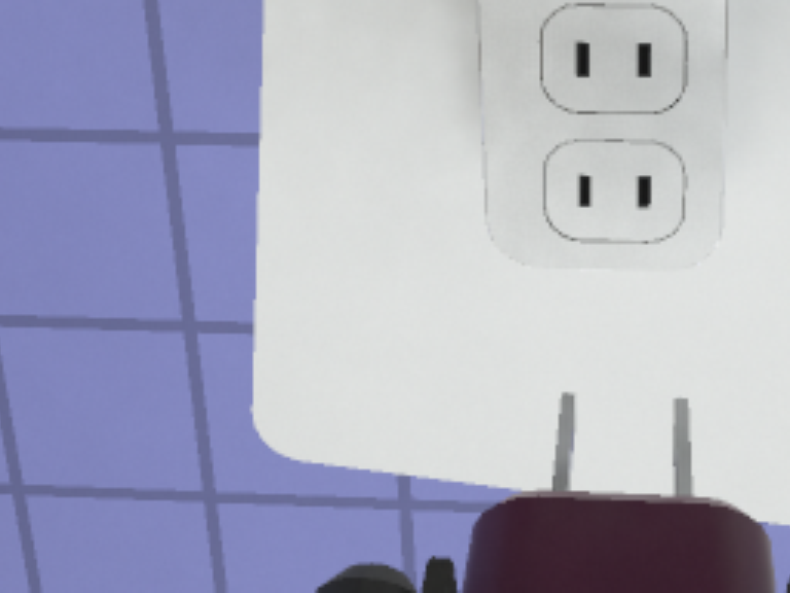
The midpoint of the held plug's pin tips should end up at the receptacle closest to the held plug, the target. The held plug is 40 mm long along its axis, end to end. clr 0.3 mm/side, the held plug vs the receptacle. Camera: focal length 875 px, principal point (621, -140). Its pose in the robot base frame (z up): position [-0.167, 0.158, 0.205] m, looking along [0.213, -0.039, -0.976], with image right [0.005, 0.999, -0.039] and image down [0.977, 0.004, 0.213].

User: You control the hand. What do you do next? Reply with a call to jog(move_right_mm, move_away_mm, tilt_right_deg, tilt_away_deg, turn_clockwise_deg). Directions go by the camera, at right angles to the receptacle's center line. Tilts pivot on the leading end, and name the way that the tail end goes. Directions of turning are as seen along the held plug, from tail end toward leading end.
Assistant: jog(-5.6, -2.5, -1, -9, -2)
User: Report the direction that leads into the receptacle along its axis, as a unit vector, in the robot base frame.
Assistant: [0.00, 0.00, -1.00]
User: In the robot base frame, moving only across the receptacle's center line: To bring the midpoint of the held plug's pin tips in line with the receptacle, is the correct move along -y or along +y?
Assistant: -y
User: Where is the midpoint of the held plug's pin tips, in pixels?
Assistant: (624, 412)
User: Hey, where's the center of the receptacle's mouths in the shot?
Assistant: (613, 59)
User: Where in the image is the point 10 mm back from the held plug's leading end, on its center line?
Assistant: (621, 505)
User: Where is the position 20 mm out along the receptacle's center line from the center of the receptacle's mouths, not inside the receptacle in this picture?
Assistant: (608, 106)
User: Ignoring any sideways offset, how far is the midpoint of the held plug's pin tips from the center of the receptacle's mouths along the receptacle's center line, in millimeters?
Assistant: 85.3 mm
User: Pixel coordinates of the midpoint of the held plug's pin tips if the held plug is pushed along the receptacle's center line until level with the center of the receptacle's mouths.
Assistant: (639, 73)
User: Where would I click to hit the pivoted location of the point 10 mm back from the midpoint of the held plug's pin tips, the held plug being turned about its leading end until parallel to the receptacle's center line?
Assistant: (620, 493)
